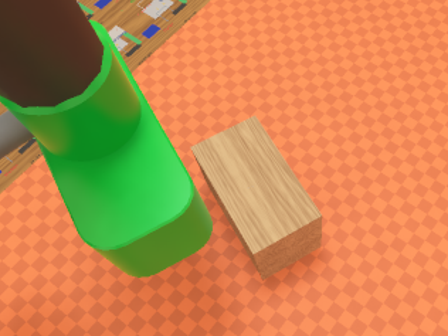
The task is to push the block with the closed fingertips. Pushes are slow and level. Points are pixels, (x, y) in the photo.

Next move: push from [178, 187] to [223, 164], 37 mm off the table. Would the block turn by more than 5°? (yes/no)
yes
